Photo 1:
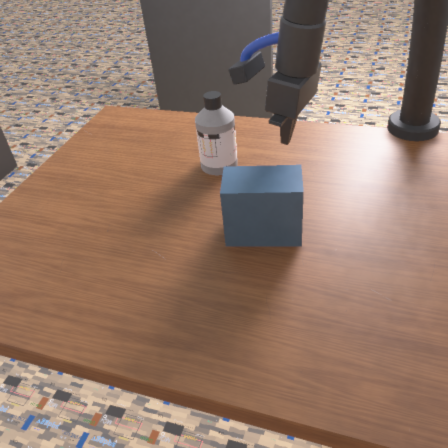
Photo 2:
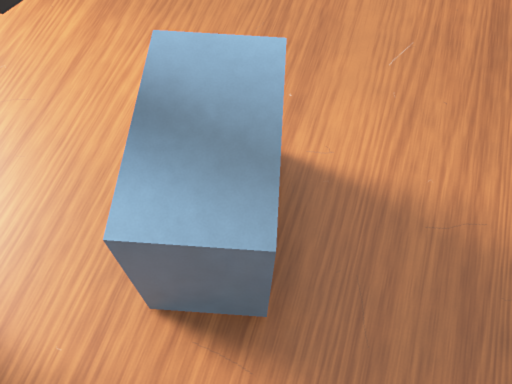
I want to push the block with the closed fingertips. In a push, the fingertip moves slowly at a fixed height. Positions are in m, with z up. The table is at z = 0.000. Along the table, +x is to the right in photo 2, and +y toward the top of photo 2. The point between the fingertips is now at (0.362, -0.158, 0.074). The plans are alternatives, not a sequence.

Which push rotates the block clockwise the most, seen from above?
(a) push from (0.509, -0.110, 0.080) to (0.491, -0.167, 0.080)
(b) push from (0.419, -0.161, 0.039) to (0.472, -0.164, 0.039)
(b)
